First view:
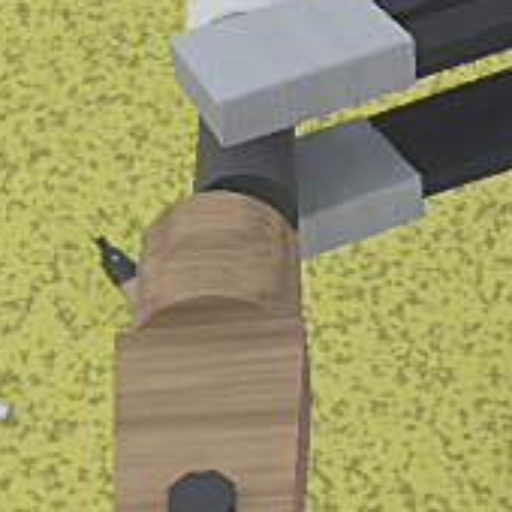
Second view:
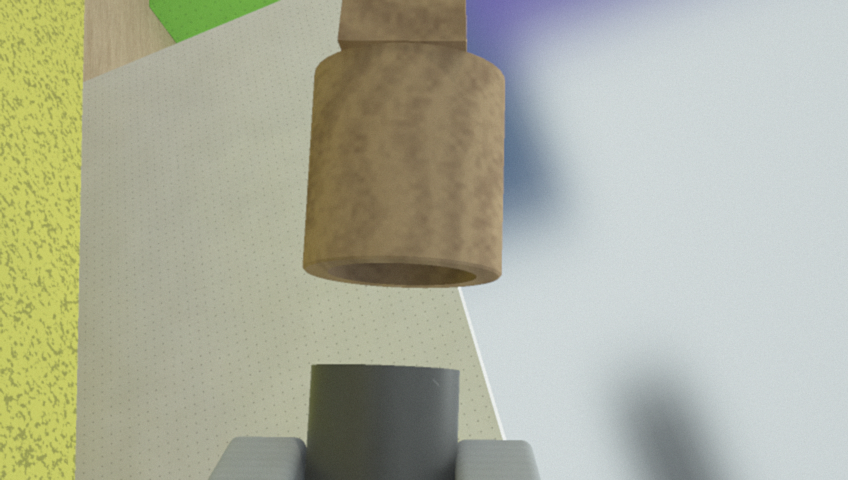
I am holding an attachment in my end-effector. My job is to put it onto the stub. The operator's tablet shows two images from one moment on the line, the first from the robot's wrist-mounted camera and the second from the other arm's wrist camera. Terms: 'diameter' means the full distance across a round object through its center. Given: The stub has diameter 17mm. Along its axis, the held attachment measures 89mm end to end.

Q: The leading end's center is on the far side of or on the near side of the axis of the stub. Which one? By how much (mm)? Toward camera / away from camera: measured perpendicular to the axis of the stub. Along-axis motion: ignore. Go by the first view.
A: near side, 0.6 mm

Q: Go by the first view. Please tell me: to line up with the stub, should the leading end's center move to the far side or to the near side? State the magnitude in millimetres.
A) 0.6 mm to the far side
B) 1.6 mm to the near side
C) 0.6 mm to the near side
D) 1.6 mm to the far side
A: A
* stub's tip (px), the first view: (244, 221)
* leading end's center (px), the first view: (220, 259)
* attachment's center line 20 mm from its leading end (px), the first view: (216, 344)
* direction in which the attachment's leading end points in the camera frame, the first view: [-0.01, -0.69, 0.73]
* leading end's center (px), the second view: (402, 275)
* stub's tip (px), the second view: (385, 368)
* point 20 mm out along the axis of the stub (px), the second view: (393, 198)
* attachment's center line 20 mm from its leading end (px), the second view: (408, 117)
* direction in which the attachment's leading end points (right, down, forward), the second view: [-0.03, 0.98, -0.19]
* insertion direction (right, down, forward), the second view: [-0.04, 0.98, -0.19]
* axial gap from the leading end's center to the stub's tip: 11.4 mm
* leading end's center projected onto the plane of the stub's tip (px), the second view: (398, 369)
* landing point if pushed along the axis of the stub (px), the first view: (222, 216)
